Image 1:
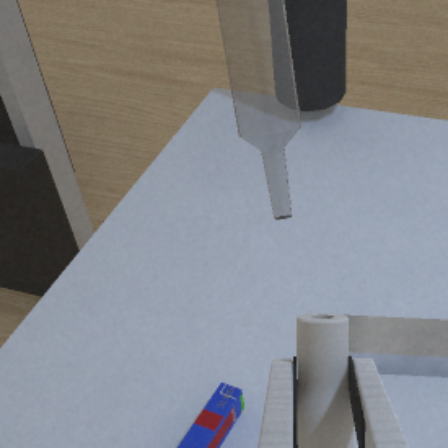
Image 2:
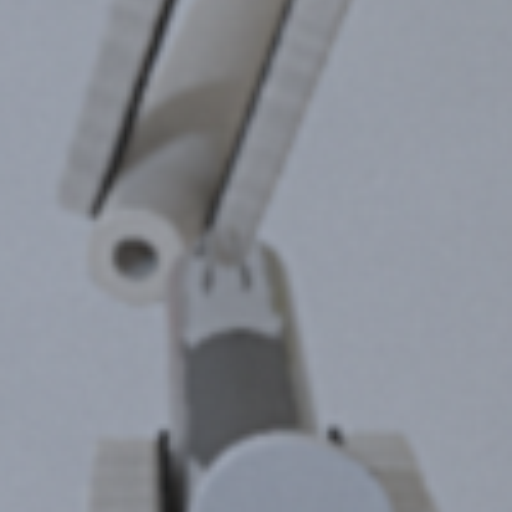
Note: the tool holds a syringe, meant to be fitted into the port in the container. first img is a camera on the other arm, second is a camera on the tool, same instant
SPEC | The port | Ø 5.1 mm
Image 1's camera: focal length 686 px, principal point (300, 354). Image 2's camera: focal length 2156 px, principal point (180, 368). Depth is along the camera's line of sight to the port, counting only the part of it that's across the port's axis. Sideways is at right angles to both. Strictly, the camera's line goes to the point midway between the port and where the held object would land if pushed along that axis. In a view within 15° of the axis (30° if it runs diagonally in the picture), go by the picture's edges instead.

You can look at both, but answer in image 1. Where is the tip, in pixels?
(283, 217)

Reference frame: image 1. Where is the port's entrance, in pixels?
(322, 316)

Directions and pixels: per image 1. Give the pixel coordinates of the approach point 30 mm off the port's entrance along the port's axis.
(322, 171)

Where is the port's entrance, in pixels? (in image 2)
(135, 258)

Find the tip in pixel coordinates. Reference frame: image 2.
(222, 240)

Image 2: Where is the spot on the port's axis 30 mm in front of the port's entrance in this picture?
(77, 388)

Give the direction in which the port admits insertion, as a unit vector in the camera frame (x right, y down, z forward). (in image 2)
[0.16, -0.45, 0.88]

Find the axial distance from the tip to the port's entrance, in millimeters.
21.3 mm

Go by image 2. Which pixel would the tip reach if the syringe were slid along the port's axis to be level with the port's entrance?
(252, 157)

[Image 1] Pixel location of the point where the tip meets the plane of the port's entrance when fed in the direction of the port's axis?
(284, 330)

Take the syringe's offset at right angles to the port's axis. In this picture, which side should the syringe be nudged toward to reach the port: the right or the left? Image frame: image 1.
It should be nudged toward the right.

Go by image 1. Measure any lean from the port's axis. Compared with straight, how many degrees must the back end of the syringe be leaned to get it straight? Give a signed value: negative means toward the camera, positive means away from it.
+9°

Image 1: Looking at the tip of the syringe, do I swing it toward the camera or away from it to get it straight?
Toward

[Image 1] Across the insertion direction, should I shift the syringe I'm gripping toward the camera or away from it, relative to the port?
I should shift it away from the camera.

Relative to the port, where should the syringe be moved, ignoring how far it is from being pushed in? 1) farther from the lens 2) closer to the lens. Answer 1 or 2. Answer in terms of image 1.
1
